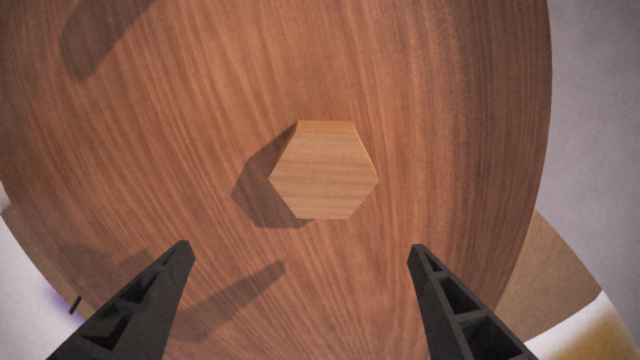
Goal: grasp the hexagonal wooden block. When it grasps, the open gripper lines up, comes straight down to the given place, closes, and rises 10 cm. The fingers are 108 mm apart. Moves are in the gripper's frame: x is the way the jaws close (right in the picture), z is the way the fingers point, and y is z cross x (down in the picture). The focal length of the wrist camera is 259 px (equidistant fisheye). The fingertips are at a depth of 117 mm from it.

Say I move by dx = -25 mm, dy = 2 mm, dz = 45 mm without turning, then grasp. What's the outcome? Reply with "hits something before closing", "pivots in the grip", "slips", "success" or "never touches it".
hits something before closing

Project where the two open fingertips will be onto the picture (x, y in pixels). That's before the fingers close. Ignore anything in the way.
[186, 202] and [349, 205]

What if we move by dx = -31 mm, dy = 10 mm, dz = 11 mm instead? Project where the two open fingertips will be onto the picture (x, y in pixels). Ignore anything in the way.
[160, 244] and [344, 254]

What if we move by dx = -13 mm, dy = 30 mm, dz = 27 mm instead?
[203, 253] and [368, 257]

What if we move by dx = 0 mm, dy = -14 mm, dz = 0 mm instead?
[184, 228] and [416, 231]

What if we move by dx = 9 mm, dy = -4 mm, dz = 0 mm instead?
[205, 245] and [427, 246]

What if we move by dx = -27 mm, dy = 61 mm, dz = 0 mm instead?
[187, 308] and [345, 319]

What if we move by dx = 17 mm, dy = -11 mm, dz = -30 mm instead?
[195, 285] and [470, 282]
